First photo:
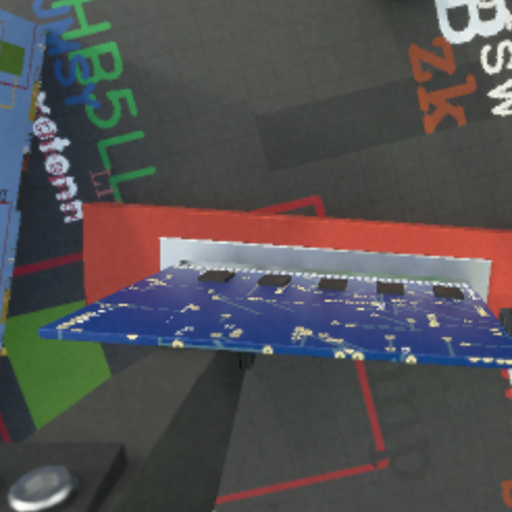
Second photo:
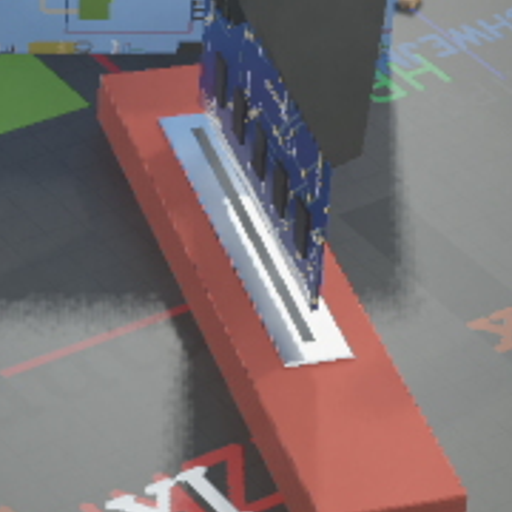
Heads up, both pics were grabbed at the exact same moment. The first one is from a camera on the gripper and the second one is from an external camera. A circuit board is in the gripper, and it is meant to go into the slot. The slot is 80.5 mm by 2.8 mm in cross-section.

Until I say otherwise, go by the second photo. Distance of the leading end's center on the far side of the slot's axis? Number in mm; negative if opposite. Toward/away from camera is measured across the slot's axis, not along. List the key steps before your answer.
Leading end at (255, 202), slot at (250, 229)
Gap along the axis ≈ 6.9 mm
Pushed straight in, it lands at (253, 229)
Its miss has a component of 0.3 px further from the camera
Scale that way ≈ 2.72 px/mm
Offset = 0.3 / 2.72 = 0.1 mm
=> 0.1
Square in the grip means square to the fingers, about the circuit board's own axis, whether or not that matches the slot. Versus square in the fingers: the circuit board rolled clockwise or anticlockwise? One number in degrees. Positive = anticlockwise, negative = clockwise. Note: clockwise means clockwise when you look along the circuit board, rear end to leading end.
-4
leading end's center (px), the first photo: (323, 277)
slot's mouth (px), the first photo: (325, 274)
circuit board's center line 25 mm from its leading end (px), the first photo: (313, 296)
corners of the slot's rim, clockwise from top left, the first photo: (182, 260), (467, 279), (466, 289), (182, 270)
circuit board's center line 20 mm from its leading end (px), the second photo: (261, 122)
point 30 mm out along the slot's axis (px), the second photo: (260, 109)
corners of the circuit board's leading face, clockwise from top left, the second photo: (200, 107), (207, 106), (315, 306), (307, 308)
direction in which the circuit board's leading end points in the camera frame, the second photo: [-0.09, 0.90, 0.44]
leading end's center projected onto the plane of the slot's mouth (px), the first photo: (325, 273)
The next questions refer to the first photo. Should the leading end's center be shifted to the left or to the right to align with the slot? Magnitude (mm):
0.1 mm left
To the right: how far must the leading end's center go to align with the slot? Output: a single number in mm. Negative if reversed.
-0.1
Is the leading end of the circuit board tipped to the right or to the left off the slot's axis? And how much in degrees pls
0°
